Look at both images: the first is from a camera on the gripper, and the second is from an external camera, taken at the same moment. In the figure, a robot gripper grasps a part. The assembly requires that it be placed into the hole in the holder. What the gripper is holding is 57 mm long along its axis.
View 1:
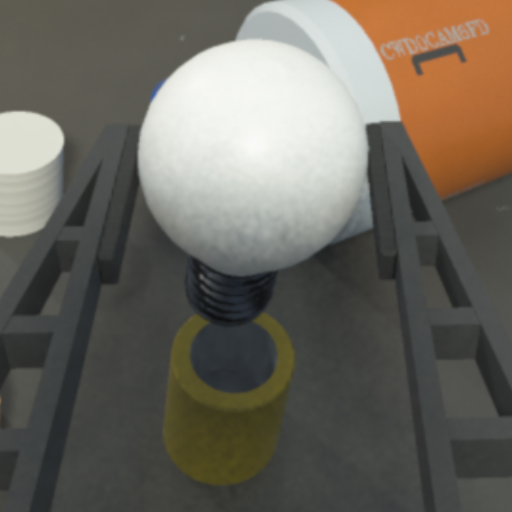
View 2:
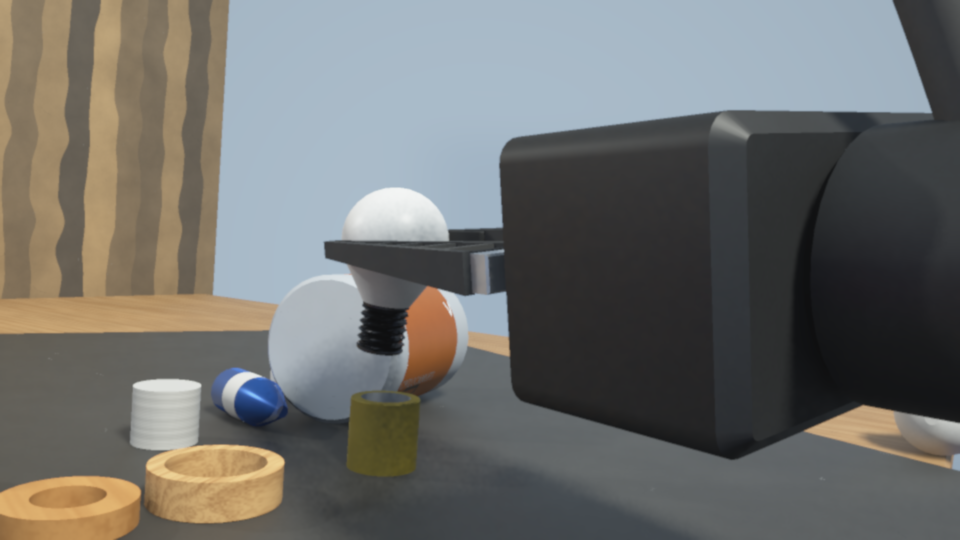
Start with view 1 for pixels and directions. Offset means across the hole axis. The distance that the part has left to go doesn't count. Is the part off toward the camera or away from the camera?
away from the camera
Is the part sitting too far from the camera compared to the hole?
Yes
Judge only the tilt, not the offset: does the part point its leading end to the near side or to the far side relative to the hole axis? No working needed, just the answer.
far side
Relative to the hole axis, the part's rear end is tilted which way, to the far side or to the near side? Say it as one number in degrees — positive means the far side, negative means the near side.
-8
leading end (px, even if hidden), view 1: (228, 288)
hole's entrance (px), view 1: (234, 353)
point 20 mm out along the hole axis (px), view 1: (245, 284)
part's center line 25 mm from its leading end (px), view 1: (244, 205)
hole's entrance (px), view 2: (385, 397)
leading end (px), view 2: (379, 349)
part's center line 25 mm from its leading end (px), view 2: (389, 280)
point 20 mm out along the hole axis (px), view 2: (389, 341)
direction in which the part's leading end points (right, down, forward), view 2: [-0.16, 0.98, 0.14]
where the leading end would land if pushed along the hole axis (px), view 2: (376, 396)
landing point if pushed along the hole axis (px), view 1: (219, 345)
